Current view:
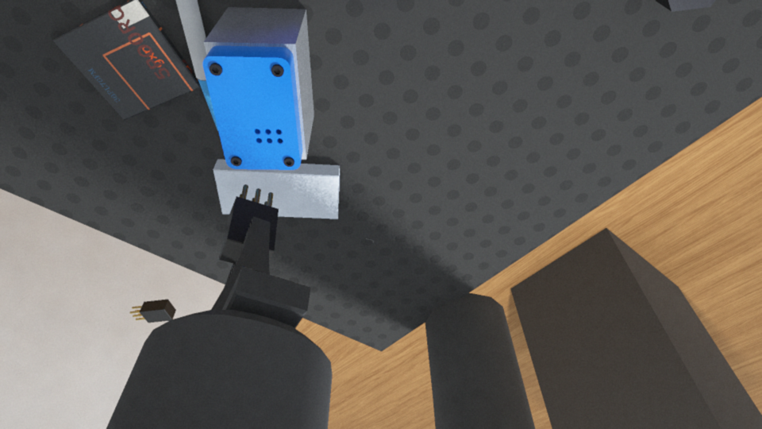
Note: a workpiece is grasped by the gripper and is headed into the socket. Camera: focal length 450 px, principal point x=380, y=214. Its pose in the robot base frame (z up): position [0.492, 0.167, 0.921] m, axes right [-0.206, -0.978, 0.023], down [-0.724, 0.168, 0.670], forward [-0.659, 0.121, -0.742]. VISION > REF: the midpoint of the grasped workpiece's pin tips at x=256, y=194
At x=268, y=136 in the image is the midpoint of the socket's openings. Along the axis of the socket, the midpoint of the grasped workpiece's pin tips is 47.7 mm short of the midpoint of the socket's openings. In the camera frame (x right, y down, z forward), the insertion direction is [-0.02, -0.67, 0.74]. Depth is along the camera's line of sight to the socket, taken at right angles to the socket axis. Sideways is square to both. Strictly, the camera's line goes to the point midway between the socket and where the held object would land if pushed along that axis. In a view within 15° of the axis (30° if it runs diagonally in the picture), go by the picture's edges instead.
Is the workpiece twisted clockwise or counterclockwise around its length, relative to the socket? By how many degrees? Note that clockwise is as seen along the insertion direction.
26° clockwise

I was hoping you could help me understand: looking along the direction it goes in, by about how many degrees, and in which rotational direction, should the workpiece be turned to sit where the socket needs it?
26° counterclockwise

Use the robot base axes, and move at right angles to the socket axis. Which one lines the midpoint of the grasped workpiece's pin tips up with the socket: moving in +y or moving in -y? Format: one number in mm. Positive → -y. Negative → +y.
-3.9

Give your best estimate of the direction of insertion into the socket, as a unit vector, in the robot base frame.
[0.00, 0.00, -1.00]

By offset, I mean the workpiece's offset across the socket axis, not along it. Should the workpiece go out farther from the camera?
Yes

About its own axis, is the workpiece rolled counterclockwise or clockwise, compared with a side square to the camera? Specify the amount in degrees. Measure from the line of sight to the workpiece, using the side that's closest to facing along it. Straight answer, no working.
10° clockwise

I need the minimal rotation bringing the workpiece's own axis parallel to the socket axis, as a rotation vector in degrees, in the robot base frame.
[-4, 1, 0]
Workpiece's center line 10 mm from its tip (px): x=253, y=211
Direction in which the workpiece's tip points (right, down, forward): [-0.10, -0.67, 0.74]
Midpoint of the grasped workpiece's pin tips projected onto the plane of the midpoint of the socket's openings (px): x=274, y=131
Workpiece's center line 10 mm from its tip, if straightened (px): x=251, y=211
